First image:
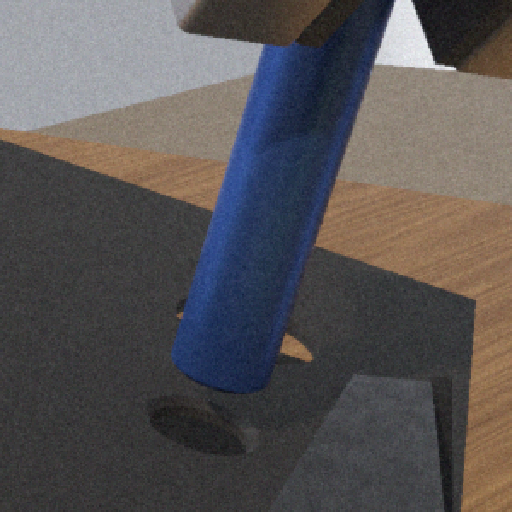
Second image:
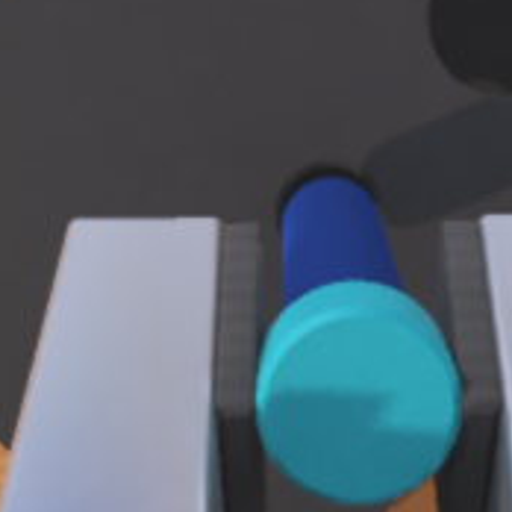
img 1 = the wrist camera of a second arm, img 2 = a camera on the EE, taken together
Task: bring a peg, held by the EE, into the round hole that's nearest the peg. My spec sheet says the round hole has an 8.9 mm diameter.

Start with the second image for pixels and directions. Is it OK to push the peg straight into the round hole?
Yes. It's lined up and straight, so slide it straight in.

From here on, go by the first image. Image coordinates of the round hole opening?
[202, 424]

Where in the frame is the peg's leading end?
[218, 371]

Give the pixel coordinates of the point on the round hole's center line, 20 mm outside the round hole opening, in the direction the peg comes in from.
[268, 212]

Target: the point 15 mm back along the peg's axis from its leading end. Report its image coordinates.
[269, 210]

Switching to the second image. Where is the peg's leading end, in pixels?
[331, 224]

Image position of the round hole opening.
[329, 214]

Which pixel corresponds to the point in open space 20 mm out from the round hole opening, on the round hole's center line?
[336, 258]

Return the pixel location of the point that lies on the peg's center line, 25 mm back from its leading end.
[341, 290]

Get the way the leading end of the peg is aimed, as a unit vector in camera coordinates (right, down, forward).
[-0.03, -0.14, 0.99]

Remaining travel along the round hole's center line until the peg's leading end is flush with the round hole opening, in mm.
5.2 mm

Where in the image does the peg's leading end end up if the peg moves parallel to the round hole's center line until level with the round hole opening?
[329, 214]

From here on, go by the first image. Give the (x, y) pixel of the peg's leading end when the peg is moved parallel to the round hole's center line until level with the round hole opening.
[202, 424]

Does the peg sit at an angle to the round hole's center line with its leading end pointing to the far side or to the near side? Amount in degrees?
far side, 0.3 degrees

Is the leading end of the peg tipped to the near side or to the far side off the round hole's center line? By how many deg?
far side, 0.3 degrees
